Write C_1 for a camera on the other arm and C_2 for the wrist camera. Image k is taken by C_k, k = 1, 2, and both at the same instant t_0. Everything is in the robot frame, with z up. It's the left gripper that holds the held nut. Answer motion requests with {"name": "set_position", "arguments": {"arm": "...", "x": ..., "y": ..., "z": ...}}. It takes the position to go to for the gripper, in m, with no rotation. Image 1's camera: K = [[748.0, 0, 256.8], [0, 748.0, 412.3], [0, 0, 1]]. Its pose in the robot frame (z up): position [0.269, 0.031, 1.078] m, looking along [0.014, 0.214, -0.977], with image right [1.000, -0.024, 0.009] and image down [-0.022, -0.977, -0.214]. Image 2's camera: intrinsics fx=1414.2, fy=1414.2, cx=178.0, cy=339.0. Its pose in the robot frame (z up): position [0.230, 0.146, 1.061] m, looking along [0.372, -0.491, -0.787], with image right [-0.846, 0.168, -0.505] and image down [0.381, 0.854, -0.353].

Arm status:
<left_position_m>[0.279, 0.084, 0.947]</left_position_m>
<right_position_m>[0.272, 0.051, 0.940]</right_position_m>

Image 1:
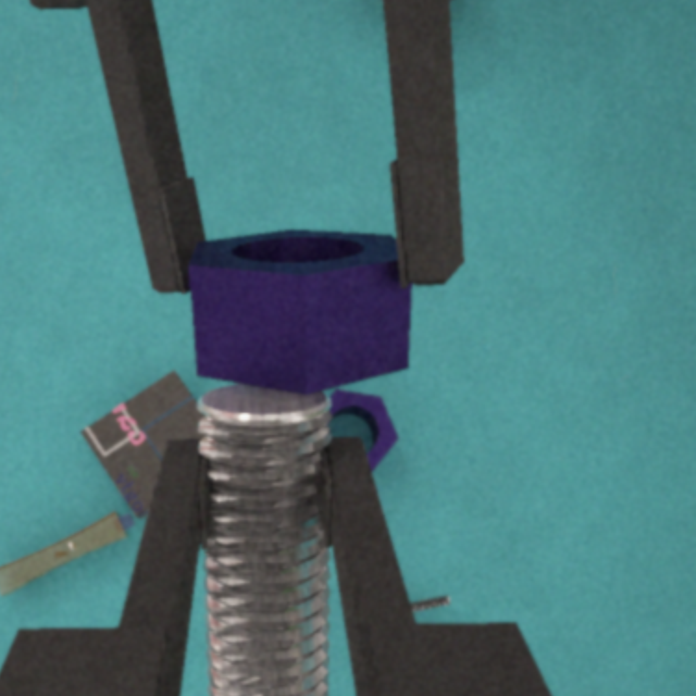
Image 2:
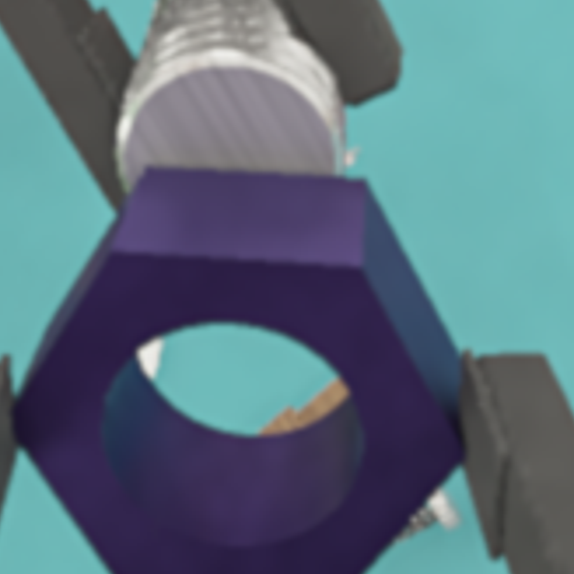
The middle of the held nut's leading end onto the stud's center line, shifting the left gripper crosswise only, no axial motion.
{"name": "set_position", "arguments": {"arm": "left", "x": 0.272, "y": 0.076, "z": 0.962}}
